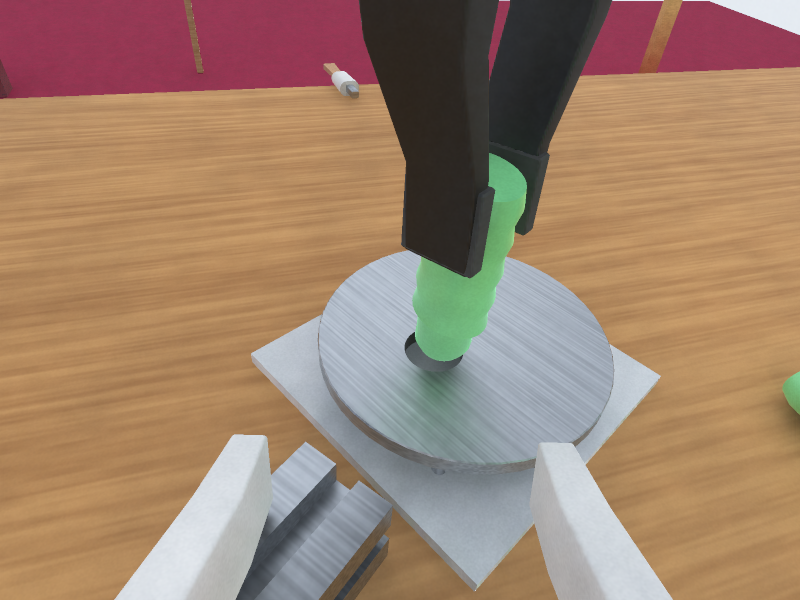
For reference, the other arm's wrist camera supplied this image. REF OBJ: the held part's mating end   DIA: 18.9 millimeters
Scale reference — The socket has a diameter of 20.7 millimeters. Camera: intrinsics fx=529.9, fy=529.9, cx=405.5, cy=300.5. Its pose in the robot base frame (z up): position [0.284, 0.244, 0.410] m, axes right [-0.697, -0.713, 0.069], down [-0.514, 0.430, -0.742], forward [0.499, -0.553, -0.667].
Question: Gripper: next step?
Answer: Tilt the held part's top 2° left and 6° to the far side, pivoting on its tip. Move the held part 2.3 mm left and 1.8 mm to the far side. Then guide it straight in.
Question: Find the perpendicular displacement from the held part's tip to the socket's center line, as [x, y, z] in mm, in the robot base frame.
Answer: [2.9, -0.1, 0.0]
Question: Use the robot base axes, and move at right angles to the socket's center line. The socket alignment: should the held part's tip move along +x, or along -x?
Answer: +x
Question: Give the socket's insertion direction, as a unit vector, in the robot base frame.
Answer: [0.00, 0.00, -1.00]
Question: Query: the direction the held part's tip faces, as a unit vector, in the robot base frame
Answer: [0.09, -0.05, -0.99]
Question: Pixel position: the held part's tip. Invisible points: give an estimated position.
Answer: (441, 342)
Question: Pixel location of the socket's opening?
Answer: (433, 348)
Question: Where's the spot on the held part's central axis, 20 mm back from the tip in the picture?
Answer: (450, 303)
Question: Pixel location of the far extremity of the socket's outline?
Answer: (437, 328)
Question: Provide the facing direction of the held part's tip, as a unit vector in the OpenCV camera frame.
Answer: [-0.09, 0.67, 0.74]
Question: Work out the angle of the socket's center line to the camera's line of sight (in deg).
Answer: 43
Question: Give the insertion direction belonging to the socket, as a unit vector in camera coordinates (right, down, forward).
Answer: [-0.07, 0.74, 0.67]
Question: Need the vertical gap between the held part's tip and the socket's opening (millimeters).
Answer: 5.5
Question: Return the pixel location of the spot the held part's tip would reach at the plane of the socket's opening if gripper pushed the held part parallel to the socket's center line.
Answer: (439, 353)
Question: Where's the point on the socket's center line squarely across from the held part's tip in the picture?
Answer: (435, 337)
